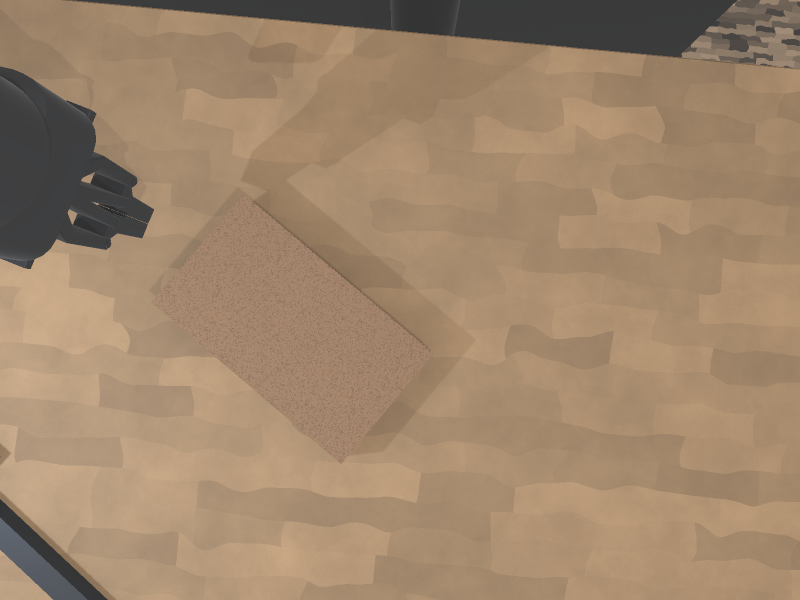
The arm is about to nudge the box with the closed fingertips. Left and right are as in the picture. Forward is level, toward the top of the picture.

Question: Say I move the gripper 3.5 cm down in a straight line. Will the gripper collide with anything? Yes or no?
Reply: No
